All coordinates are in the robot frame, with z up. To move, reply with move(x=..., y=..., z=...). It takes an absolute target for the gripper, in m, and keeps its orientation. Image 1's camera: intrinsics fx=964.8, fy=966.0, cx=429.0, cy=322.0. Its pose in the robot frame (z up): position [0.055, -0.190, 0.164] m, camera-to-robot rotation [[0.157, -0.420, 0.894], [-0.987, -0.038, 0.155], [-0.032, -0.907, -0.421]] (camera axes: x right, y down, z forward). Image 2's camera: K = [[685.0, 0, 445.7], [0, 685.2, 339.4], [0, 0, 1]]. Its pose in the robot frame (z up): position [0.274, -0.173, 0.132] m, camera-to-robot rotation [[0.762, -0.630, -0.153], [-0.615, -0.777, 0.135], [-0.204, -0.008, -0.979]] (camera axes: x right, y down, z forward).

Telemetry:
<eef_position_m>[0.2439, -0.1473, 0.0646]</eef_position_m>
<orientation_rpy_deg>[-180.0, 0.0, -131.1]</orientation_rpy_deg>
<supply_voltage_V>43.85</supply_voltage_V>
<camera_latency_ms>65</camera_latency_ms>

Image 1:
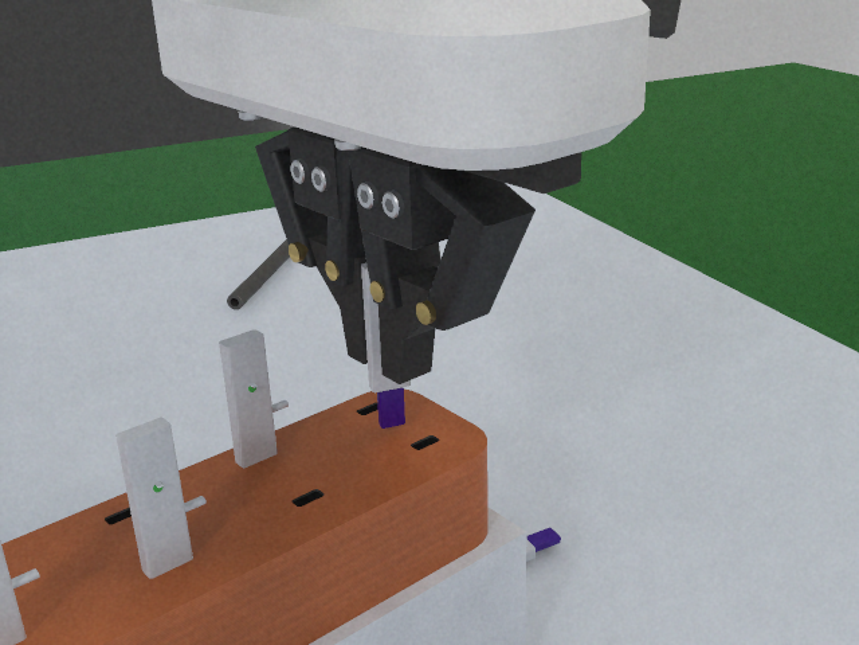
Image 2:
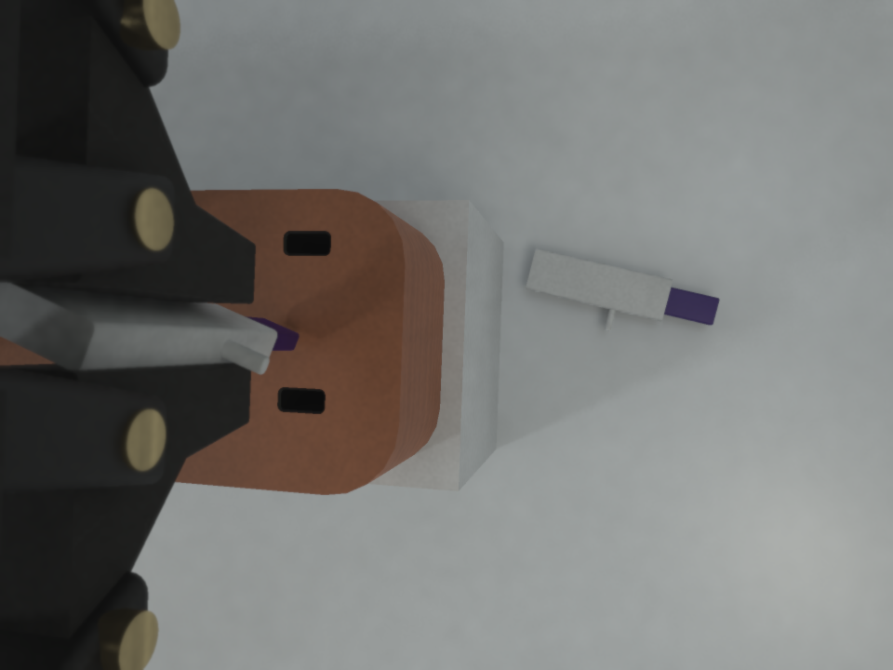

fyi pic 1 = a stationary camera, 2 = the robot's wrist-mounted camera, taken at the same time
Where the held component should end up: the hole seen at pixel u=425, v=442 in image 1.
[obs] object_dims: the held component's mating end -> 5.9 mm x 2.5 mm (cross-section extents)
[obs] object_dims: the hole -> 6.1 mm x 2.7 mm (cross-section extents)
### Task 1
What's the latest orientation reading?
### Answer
[-180.0, 0.0, -131.1]

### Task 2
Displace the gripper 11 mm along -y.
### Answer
move(x=0.2439, y=-0.1583, z=0.0646)

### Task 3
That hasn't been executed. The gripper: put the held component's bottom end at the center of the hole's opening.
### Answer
move(x=0.2401, y=-0.1556, z=0.0625)
